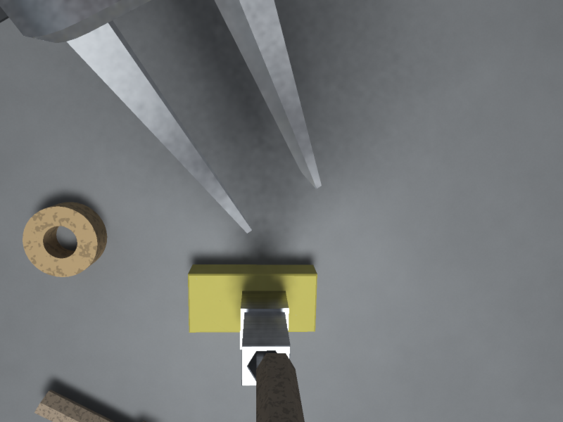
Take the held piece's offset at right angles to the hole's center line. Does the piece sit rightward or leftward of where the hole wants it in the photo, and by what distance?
Rightward, 4.3 mm
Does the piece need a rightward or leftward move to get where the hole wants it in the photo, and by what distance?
Leftward, 4.3 mm
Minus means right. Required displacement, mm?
4.3 mm
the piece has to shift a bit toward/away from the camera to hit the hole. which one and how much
away, 10.3 mm
